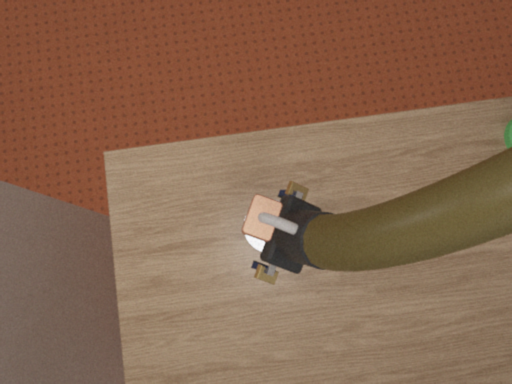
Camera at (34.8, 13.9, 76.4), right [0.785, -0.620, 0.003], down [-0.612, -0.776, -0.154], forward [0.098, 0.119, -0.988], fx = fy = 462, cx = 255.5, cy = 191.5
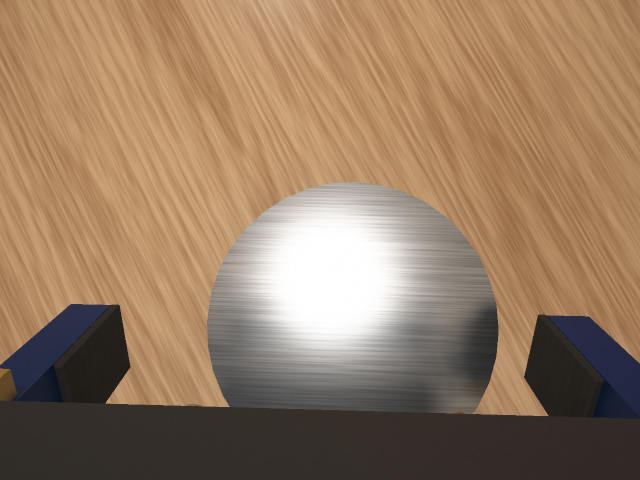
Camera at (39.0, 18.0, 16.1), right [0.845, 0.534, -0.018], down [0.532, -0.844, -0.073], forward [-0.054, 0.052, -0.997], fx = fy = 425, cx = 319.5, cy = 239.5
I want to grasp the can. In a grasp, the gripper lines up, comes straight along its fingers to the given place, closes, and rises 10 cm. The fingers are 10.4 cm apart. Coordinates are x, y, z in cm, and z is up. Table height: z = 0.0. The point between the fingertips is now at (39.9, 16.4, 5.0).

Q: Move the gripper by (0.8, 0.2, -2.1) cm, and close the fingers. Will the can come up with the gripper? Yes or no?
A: Yes

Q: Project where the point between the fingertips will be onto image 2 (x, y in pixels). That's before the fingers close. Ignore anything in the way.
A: (351, 339)
